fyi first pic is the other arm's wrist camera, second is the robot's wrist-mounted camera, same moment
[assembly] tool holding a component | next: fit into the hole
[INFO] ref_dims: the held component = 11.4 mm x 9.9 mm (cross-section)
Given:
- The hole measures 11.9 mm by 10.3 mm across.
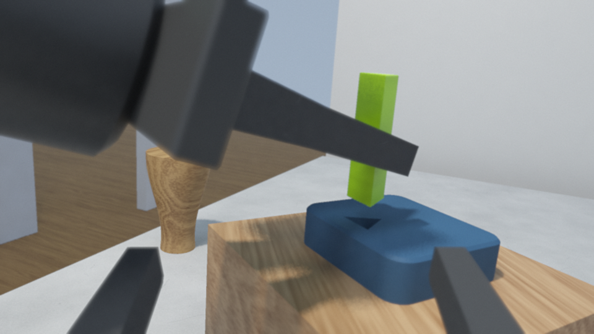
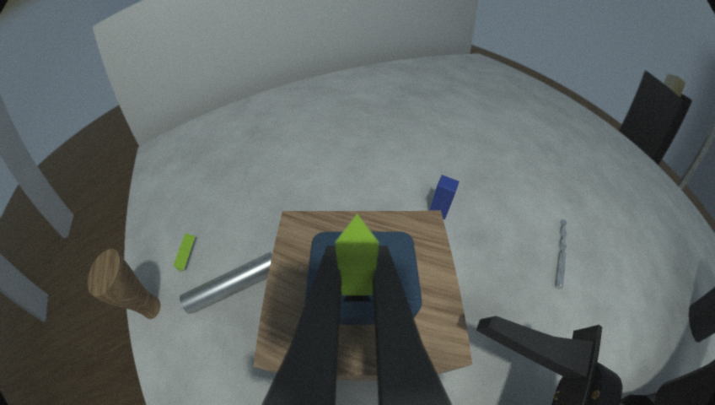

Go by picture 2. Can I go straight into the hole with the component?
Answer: Yes. It's lined up and straight, so slide it straight in.
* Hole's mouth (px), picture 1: (364, 221)
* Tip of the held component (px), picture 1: (366, 200)
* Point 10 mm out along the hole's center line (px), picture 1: (367, 190)
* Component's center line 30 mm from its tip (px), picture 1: (378, 100)
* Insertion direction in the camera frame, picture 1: [-0.07, 0.97, 0.23]
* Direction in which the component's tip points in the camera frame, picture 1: [-0.07, 0.97, 0.23]
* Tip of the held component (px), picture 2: (357, 287)
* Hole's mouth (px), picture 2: (357, 294)
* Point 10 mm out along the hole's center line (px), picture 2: (357, 284)
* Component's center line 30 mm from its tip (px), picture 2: (357, 246)
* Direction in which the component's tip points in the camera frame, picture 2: [0.00, 0.68, 0.74]
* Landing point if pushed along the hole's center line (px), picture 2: (357, 293)
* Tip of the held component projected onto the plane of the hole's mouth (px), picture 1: (364, 221)
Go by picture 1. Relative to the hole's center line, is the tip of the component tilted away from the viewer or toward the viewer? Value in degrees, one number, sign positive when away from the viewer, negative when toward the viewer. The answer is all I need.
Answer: 0
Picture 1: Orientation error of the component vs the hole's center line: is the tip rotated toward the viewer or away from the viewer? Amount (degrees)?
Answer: 0°
